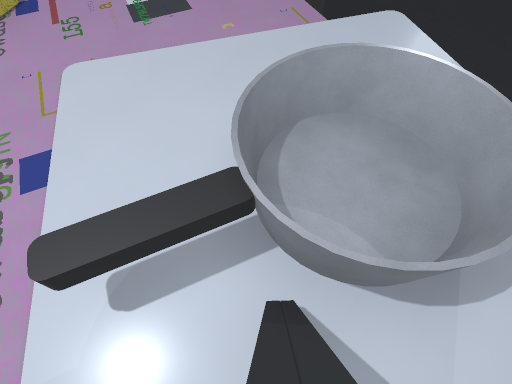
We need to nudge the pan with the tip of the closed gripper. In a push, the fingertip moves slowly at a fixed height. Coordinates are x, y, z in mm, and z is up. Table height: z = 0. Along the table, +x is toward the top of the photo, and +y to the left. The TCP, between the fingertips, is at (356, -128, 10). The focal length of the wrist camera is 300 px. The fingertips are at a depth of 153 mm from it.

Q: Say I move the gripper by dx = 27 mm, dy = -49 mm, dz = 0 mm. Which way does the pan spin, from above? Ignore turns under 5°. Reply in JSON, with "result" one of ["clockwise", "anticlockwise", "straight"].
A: {"result": "anticlockwise"}

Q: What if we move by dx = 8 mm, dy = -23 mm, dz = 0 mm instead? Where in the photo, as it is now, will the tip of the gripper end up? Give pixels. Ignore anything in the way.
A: (323, 288)

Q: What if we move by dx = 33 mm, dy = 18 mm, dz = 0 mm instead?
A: (245, 244)

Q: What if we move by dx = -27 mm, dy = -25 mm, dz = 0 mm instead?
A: (336, 365)

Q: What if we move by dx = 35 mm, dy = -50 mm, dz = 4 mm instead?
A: (366, 238)

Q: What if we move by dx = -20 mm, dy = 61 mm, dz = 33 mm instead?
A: (127, 338)

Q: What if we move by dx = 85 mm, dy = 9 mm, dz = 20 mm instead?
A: (260, 152)
